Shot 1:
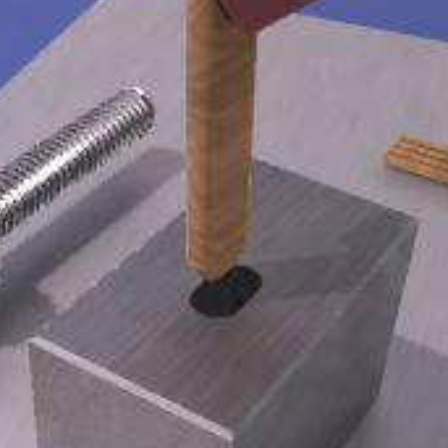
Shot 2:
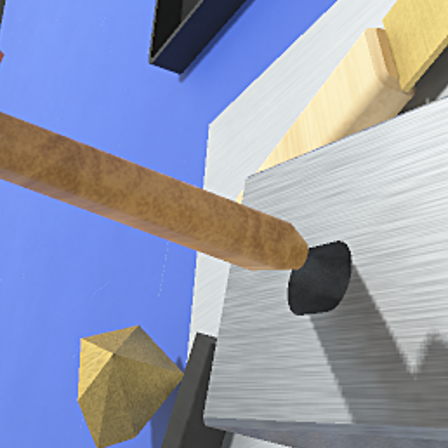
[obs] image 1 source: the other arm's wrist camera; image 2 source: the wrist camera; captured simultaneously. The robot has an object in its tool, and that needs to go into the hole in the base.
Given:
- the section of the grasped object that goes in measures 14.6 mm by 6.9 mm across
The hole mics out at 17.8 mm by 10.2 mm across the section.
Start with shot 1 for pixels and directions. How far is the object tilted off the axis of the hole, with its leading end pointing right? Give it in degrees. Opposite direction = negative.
3
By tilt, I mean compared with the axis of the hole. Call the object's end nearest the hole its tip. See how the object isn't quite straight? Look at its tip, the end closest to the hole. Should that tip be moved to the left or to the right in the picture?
Left
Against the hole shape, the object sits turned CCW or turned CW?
CW
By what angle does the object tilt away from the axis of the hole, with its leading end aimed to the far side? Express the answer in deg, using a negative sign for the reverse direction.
-2
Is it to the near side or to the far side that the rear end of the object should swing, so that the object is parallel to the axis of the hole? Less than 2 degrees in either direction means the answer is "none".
none
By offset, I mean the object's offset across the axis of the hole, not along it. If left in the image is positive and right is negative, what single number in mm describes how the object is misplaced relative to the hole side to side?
+2.0 mm
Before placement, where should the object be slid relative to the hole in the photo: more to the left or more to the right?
It should be slid more to the right.
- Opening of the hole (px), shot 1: [226, 290]
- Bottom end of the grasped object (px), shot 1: [217, 268]
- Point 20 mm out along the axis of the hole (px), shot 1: [233, 201]
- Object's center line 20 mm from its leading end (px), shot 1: [219, 174]
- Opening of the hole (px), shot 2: [318, 278]
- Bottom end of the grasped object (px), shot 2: [292, 255]
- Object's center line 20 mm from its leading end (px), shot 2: [170, 209]
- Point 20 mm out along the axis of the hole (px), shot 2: [194, 240]
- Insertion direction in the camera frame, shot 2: [0.91, 0.32, 0.27]
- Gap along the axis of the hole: 4.5 mm
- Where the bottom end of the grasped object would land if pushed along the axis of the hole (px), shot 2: [319, 264]
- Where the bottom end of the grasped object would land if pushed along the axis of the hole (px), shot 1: [216, 286]
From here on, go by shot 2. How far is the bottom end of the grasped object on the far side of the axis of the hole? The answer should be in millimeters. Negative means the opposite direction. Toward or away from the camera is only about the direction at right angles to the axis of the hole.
0.8
